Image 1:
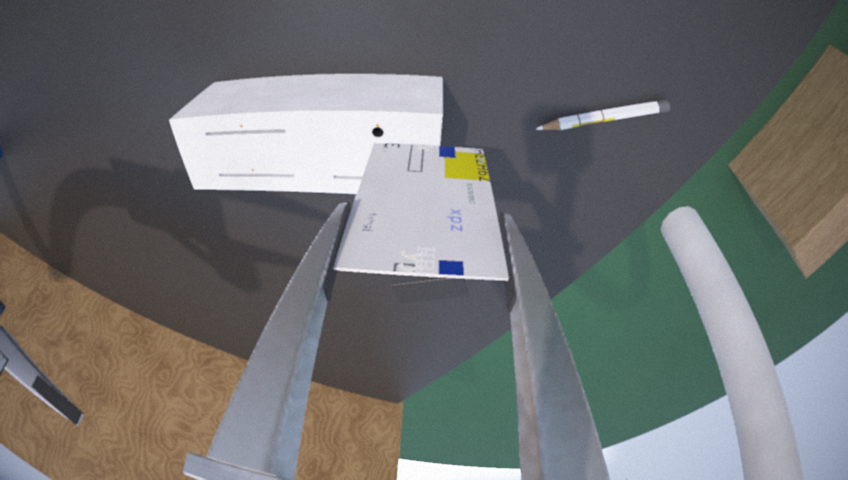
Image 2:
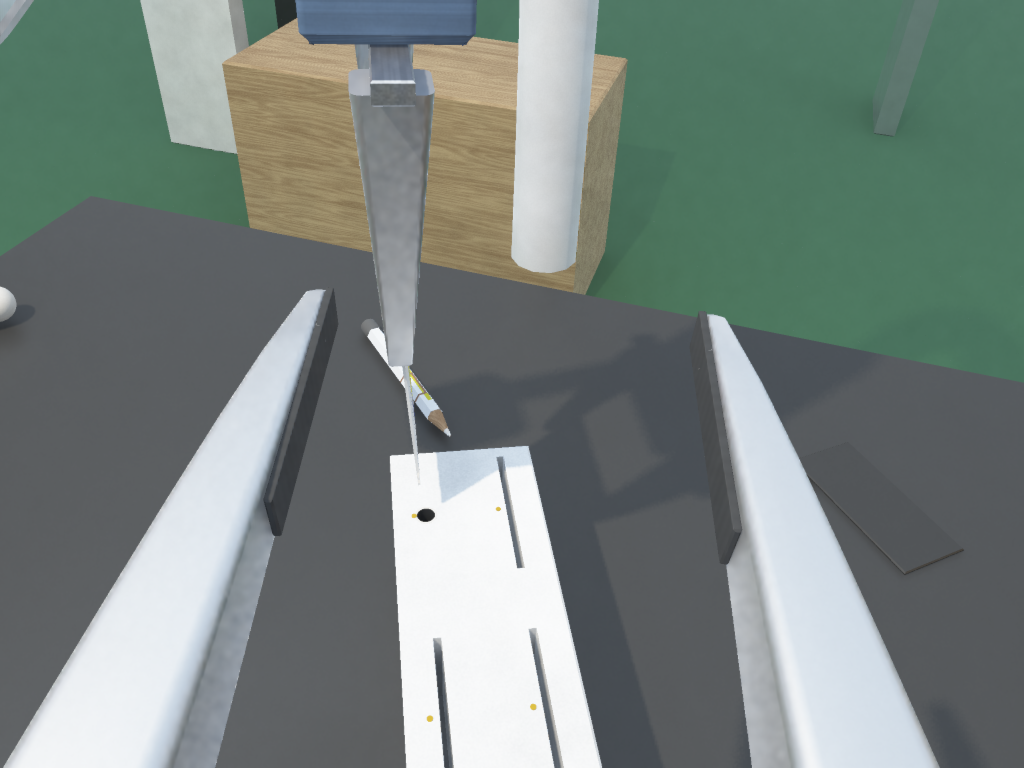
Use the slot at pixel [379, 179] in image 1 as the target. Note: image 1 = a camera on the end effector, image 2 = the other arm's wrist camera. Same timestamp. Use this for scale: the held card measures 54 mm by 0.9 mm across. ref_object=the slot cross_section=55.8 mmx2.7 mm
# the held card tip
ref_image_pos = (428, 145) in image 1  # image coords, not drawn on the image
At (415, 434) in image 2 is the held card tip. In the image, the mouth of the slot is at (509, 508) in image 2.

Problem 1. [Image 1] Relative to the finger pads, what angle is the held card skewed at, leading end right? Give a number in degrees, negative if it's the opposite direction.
0
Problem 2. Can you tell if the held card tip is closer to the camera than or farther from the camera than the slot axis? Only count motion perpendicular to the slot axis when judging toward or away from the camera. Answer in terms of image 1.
Closer
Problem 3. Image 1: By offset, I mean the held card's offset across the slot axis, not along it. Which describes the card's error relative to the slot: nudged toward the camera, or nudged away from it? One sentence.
It's nudged toward the camera.
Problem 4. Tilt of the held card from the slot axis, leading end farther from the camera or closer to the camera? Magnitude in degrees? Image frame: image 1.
4° farther
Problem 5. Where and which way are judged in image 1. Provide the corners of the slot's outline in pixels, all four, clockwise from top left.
(332, 175), (427, 179), (426, 183), (333, 179)
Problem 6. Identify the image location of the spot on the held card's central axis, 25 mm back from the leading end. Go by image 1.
(426, 171)
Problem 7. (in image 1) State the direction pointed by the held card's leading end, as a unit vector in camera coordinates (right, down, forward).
[0.04, -0.66, 0.75]
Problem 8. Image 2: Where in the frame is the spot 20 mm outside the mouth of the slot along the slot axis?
(511, 470)
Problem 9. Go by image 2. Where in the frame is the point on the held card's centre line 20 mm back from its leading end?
(409, 394)
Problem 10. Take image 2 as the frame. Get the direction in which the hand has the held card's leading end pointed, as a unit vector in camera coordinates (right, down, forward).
[0.03, 0.77, 0.64]
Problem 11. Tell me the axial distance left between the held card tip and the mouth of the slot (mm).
15
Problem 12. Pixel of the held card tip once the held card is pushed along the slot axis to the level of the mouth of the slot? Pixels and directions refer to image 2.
(416, 463)
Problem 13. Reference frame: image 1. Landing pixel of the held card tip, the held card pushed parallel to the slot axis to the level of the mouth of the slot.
(429, 131)
